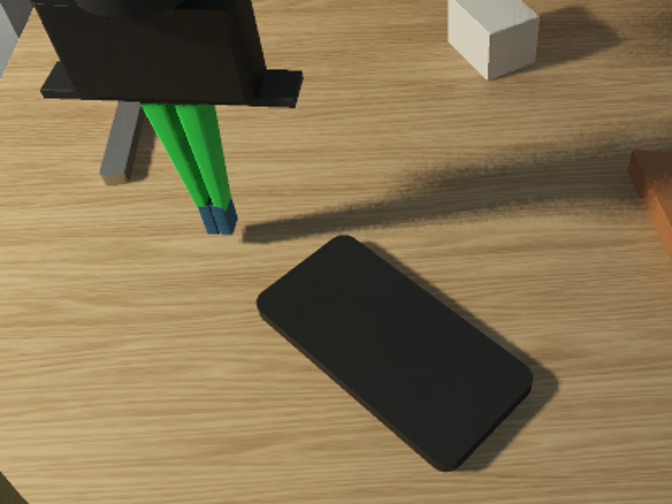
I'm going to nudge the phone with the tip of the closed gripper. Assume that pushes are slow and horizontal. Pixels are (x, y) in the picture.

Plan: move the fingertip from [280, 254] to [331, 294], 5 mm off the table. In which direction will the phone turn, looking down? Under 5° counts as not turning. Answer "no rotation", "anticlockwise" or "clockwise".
no rotation
